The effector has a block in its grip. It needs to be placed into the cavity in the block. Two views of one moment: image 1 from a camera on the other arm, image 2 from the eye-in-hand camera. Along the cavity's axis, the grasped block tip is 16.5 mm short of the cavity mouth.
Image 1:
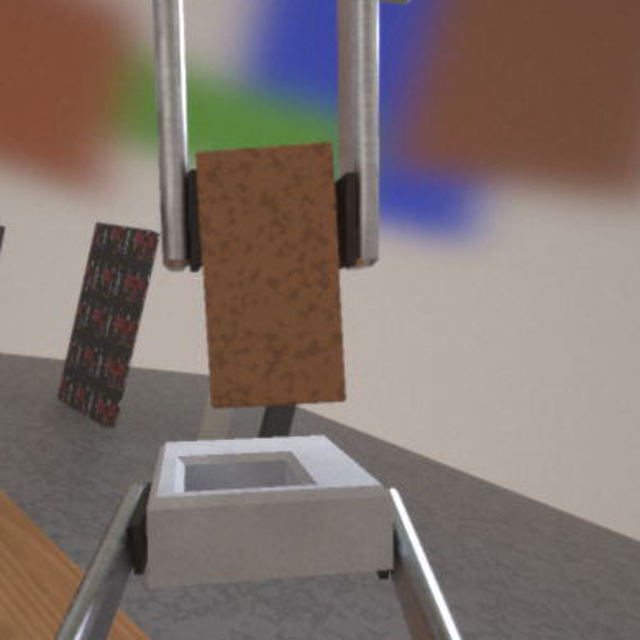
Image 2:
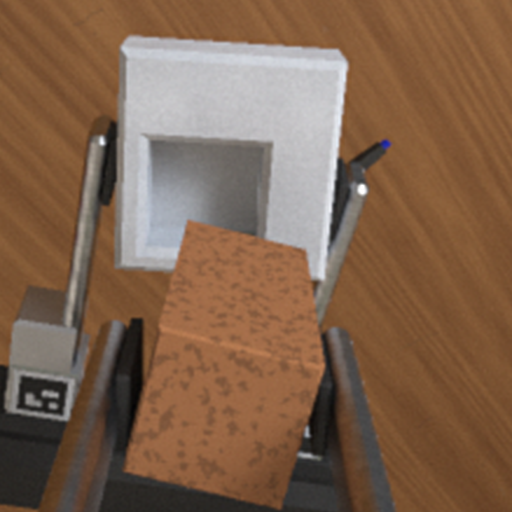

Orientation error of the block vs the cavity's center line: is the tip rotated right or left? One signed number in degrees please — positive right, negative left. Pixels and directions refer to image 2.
2
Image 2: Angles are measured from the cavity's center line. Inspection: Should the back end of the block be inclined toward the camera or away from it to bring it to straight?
The back end should be inclined 3° away from the camera.
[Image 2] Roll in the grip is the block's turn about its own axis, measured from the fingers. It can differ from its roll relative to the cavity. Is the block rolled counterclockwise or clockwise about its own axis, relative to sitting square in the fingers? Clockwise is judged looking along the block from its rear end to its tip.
Clockwise
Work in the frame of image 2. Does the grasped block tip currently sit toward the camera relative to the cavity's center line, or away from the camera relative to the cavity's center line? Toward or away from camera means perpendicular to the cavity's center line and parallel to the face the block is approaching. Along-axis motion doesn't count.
Away
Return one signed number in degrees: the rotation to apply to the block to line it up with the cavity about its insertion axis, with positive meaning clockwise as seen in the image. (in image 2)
-10
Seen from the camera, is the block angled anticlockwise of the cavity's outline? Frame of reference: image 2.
No
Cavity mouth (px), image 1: (240, 469)
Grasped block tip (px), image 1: (279, 398)
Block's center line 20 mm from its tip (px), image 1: (273, 294)
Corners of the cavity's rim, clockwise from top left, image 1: (184, 457), (285, 453), (306, 482), (183, 489)
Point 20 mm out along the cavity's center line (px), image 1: (238, 375)
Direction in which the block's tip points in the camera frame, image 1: [0.06, 1.00, 0.03]
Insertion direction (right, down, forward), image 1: [0.01, 1.00, 0.08]
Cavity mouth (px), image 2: (203, 200)
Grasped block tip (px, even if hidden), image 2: (232, 288)
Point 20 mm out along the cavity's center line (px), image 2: (199, 238)
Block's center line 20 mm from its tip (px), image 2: (228, 338)
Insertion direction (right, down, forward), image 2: [-0.01, -0.27, 0.96]
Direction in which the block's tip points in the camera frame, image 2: [0.03, -0.22, 0.97]
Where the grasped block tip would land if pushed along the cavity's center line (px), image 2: (232, 252)
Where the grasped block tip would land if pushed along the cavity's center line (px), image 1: (280, 483)
